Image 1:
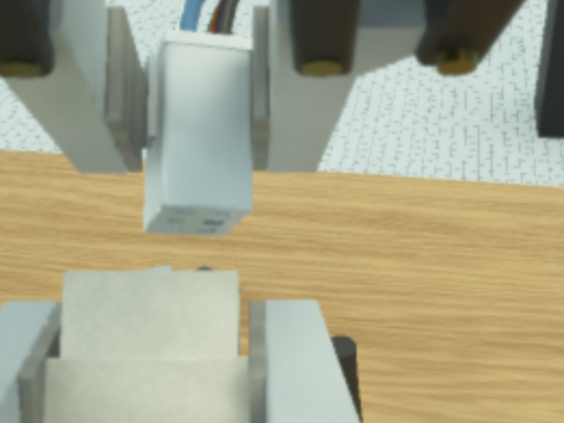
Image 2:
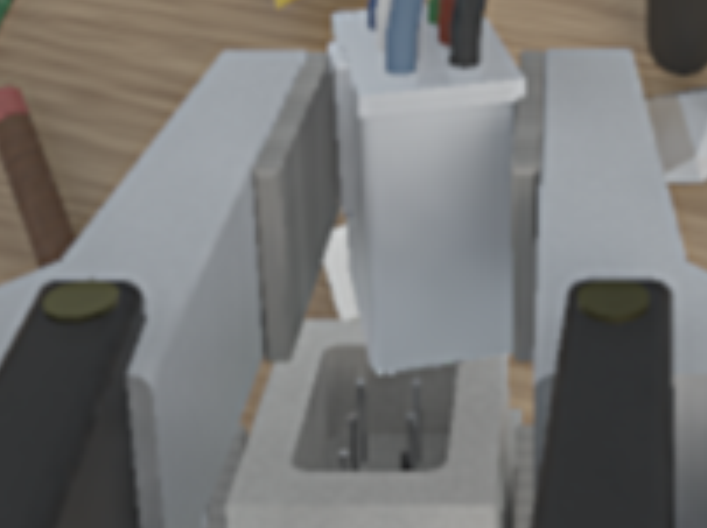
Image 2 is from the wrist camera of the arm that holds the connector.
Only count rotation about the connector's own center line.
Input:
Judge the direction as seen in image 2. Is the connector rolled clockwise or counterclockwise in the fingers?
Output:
Counterclockwise
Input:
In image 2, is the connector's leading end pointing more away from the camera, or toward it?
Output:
Away
